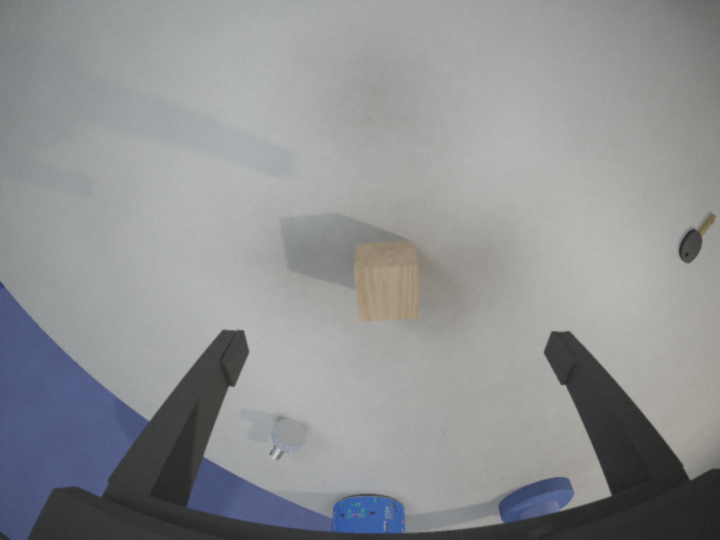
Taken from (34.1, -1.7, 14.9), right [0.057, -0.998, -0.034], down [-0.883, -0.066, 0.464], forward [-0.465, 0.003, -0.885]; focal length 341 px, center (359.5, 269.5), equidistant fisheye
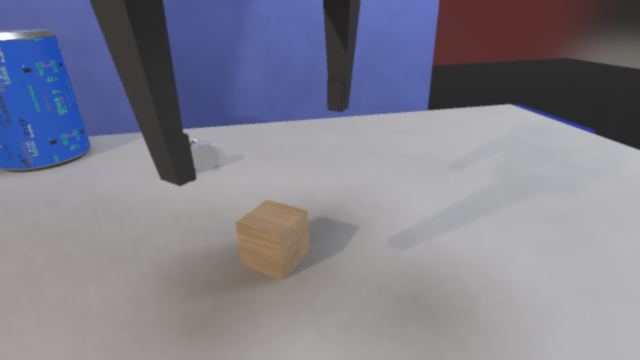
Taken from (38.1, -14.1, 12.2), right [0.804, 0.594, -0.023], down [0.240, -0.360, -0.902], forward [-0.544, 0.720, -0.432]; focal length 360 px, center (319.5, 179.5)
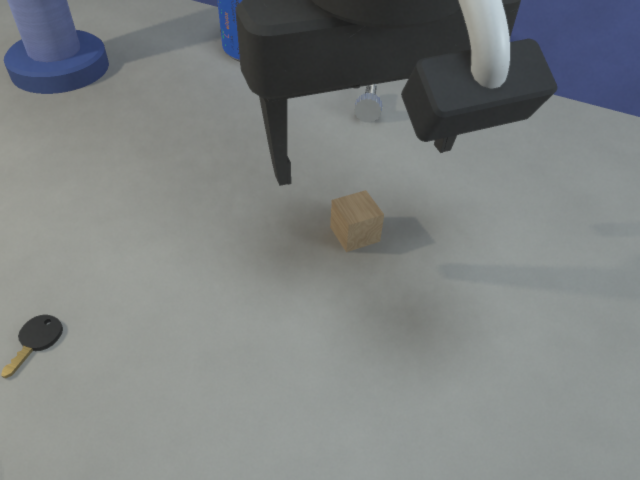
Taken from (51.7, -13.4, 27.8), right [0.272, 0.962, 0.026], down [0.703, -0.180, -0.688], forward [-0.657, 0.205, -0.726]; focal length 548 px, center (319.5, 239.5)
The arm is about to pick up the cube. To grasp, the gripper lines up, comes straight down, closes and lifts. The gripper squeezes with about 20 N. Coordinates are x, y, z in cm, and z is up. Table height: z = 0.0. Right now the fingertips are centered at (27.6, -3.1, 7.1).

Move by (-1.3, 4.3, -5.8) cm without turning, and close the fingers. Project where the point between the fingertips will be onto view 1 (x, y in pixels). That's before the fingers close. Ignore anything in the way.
(297, 280)

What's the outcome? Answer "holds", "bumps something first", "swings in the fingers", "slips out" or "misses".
bumps something first
